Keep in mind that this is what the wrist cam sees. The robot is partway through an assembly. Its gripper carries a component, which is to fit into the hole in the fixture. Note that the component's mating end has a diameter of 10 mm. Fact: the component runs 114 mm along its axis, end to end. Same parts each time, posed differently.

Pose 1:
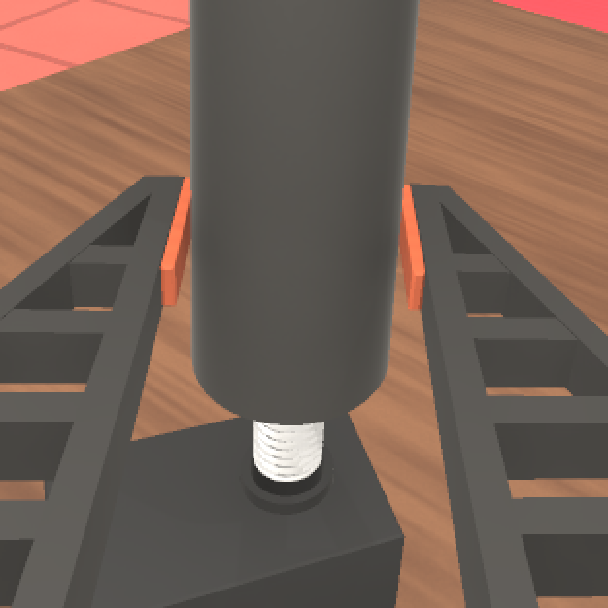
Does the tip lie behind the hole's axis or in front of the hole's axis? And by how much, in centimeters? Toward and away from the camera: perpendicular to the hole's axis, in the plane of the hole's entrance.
0.00 cm

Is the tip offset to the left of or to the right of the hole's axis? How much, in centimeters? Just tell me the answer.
0.00 cm
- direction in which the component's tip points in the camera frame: [-0.08, 0.89, 0.44]

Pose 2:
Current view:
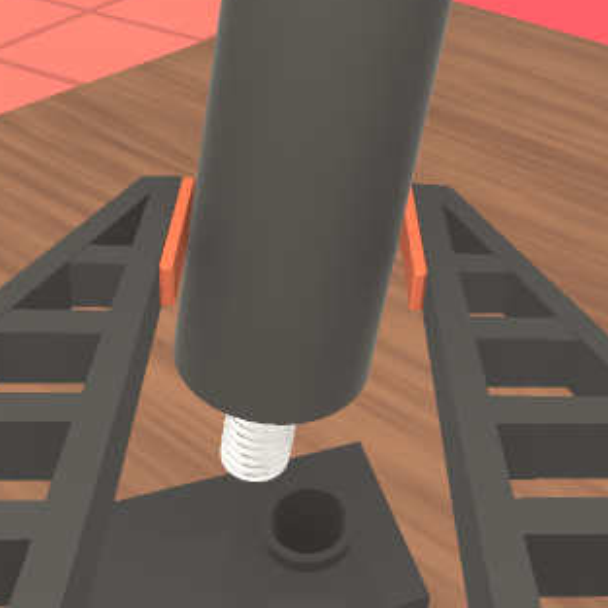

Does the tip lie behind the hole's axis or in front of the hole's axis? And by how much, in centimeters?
behind, 0.54 cm

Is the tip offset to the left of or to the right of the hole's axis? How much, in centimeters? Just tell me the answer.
left, 0.79 cm
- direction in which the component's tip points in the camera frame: [-0.20, 0.88, 0.42]
